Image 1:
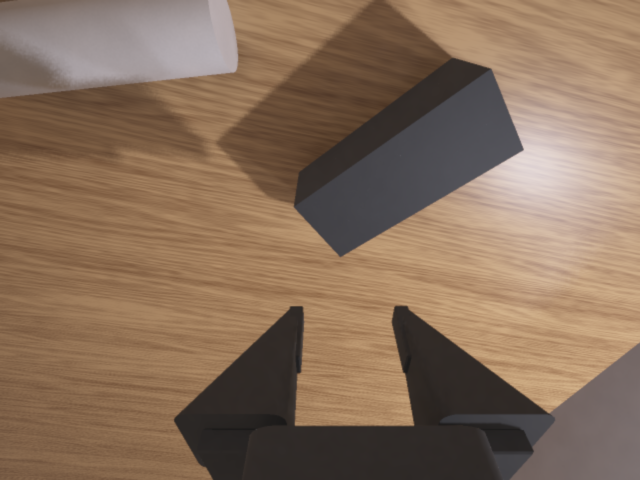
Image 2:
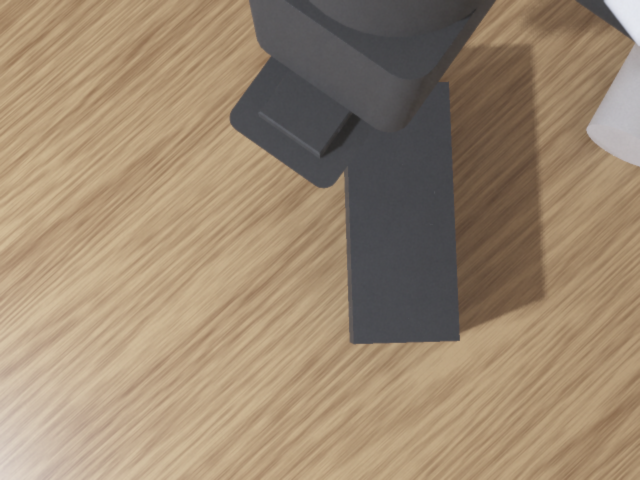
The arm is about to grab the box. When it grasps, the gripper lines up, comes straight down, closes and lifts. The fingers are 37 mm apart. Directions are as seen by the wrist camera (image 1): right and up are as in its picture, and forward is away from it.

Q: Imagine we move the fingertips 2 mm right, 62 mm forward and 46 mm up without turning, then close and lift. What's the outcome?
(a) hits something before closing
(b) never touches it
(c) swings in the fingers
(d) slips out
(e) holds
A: a

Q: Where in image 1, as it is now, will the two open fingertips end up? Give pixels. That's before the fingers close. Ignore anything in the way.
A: (312, 216) and (372, 215)

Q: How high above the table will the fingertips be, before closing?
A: 15 mm
